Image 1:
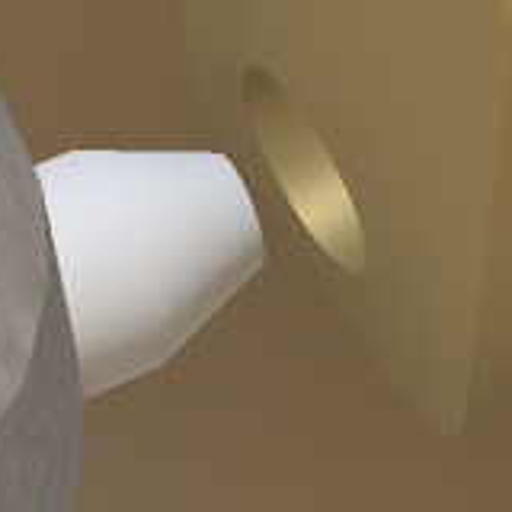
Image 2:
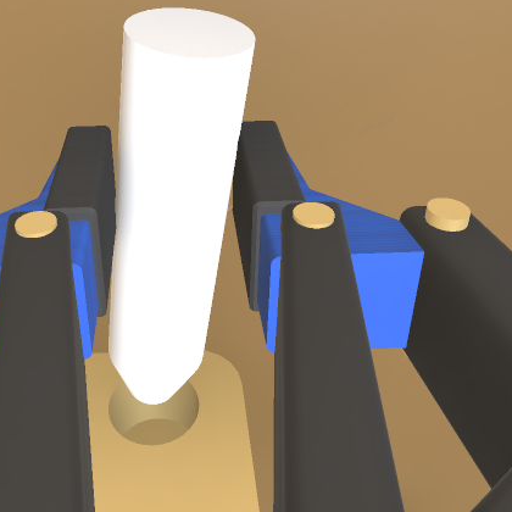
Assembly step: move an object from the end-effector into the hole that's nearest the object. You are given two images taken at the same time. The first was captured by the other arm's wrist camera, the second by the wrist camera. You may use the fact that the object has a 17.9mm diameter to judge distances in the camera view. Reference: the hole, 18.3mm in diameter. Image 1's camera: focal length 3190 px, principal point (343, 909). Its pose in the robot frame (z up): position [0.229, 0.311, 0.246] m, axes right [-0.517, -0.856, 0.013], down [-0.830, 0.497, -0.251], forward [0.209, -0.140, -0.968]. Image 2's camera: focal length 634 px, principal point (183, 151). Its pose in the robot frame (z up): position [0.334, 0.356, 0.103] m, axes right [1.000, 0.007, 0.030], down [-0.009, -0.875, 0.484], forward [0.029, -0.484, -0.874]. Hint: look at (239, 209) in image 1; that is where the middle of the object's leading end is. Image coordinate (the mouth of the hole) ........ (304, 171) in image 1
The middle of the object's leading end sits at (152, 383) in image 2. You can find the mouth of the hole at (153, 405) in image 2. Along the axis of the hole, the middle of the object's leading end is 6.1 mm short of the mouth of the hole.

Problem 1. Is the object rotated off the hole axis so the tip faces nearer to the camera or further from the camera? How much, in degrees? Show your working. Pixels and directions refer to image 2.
Tip at (152, 383)
50 mm back along its center line: (174, 173)
If it were straight, that would be at (138, 163)
The difference has a component of 10.2 px nearer to the camera
At about 3.25 px/mm, that's 10.2 / 3.25 = 3.1 mm
Its tail end leans asin(3.1 / 50) = 4° that way, so its tip points further from the camera
Answer: further, 4°
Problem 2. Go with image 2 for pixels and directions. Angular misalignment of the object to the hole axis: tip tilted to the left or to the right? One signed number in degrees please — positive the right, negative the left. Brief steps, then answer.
Tip at (152, 383)
50 mm back along its center line: (174, 173)
If it were straight, that would be at (138, 163)
The difference has a component of 35.0 px to the right
At about 6.39 px/mm, that's 35.0 / 6.39 = 5.5 mm
Its tail end leans asin(5.5 / 50) = 6° that way, so its tip points to the left
Answer: -6
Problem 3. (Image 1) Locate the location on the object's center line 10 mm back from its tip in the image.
(124, 256)
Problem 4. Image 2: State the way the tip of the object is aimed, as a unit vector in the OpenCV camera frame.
[-0.10, 0.84, 0.53]
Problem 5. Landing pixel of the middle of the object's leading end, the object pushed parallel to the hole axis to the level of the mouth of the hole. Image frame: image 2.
(153, 404)
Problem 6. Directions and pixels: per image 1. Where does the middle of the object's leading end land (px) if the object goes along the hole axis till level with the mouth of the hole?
(304, 171)
